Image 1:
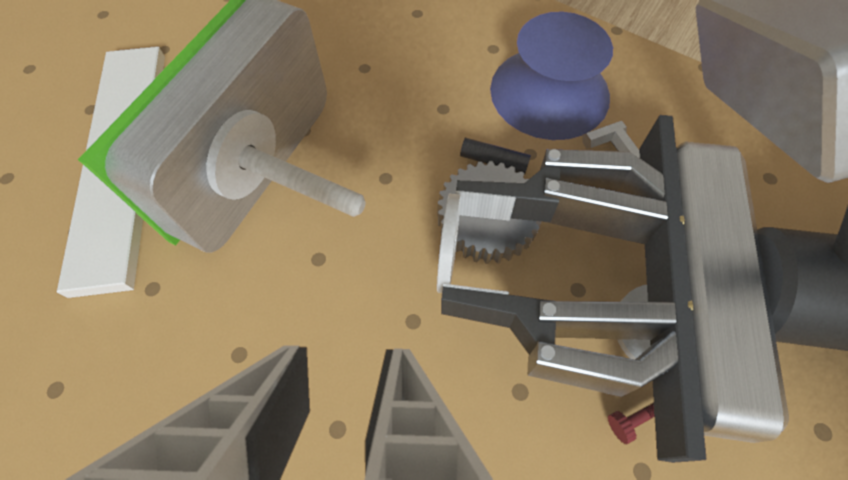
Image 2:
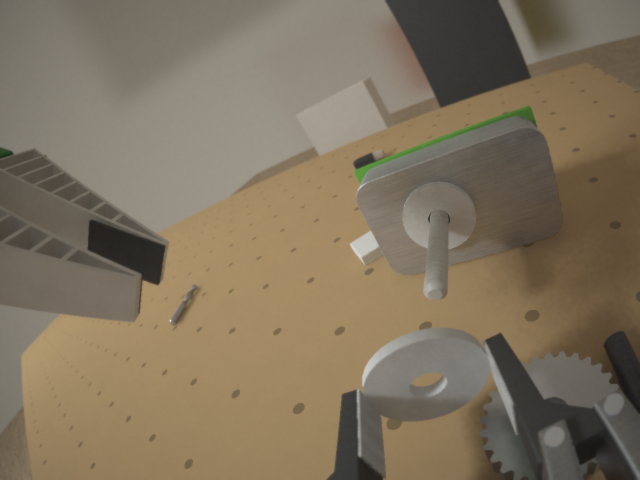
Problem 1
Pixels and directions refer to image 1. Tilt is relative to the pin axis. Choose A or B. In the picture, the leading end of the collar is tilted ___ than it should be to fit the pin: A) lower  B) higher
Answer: A
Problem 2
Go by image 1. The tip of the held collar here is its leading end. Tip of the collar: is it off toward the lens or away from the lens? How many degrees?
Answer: Toward the lens, 6°
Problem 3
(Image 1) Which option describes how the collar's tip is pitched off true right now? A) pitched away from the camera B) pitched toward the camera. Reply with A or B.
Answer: B
